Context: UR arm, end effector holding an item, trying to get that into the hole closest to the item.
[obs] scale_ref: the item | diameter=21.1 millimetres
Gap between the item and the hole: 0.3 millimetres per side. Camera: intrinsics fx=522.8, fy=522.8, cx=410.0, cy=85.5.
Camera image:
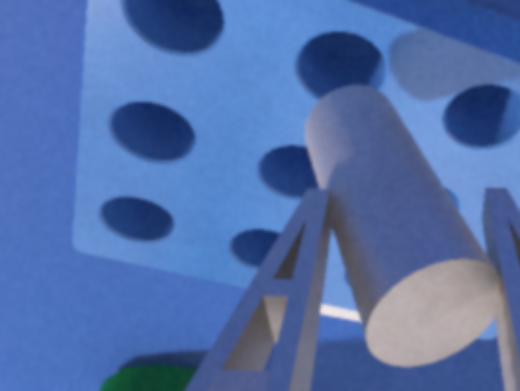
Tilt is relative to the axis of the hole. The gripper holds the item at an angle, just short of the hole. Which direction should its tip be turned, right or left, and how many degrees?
Right, 17 degrees
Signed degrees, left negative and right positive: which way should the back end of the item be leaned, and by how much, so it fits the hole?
-17°
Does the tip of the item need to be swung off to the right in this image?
Yes.
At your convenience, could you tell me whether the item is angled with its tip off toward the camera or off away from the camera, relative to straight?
Away
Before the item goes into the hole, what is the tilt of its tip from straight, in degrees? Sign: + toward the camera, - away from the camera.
-12°
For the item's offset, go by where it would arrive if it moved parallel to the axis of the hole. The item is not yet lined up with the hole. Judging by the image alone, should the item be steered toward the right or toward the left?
Toward the left
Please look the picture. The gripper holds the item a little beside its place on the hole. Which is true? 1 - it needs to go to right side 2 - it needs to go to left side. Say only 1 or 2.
2
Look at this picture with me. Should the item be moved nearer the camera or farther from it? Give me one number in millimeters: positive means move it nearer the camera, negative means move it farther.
+3.3 mm
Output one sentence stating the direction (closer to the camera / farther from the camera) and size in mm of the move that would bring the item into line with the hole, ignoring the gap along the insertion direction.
Move it 3.3 mm closer to the camera.
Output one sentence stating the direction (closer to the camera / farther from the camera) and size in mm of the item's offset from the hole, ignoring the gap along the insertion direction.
The item is 3.3 mm farther from the camera.
